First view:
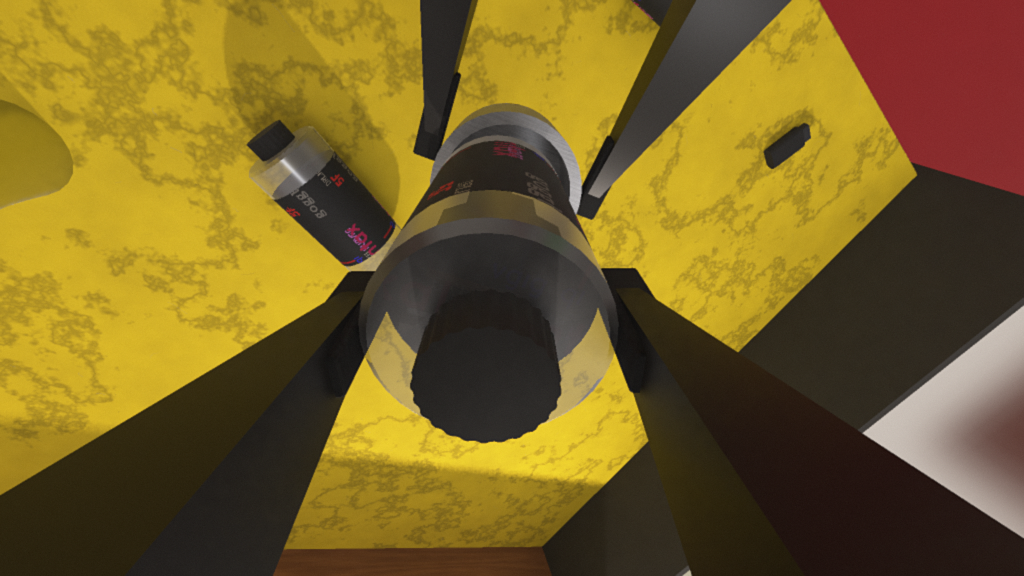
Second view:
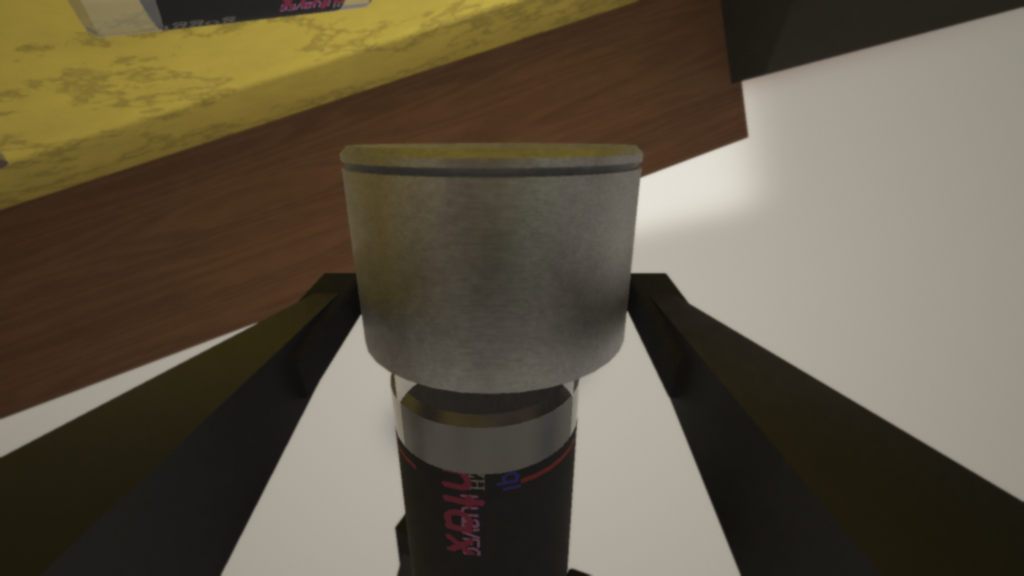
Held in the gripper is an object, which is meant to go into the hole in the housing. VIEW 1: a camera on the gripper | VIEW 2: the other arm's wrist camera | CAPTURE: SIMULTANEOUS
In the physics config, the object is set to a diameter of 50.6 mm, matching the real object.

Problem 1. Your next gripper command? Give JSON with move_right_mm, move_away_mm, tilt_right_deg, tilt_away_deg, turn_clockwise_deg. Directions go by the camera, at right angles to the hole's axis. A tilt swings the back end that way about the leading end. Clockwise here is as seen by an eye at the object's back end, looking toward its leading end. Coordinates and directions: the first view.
{"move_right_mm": 3.1, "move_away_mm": -0.1, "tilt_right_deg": 0, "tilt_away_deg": 0, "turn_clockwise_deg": 0}
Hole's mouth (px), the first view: (505, 193)
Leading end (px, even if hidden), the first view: (498, 201)
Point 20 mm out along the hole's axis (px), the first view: (505, 207)
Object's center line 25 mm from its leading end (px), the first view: (496, 221)
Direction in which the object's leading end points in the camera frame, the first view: [-0.01, -0.47, 0.88]
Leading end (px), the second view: (486, 360)
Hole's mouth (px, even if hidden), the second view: (496, 321)
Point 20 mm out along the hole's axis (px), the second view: (497, 387)
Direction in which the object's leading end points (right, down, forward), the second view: [0.00, -0.94, -0.34]
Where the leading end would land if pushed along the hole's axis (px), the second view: (485, 319)
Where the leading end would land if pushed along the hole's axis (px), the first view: (498, 192)
